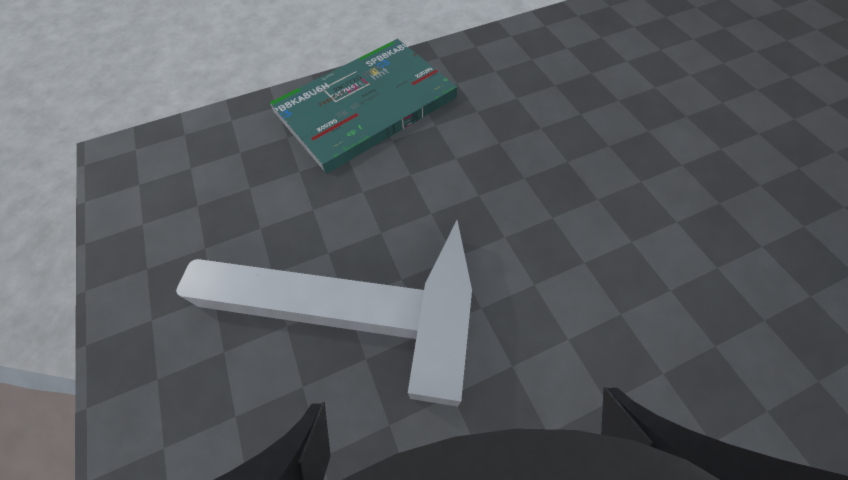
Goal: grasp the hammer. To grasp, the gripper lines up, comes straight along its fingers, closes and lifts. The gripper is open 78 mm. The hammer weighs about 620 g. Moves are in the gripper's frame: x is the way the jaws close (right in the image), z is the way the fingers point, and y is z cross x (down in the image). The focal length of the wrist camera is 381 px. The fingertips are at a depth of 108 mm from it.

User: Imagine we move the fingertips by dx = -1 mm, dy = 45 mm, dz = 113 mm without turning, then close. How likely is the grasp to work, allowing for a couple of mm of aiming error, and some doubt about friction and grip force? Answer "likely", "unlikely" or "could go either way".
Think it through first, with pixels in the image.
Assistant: Open fingertips: (376, 365) and (506, 358)
Their height above the table: 11 mm
Way in: clear.
The fingers overlap it by 28 mm from their tips.
Width at the pads: 32 mm
Once gripped, the pads press on it head-on.
Weight: about 620 g
Center of mass: (431, 320)
The pads can hold that.
Answer: likely
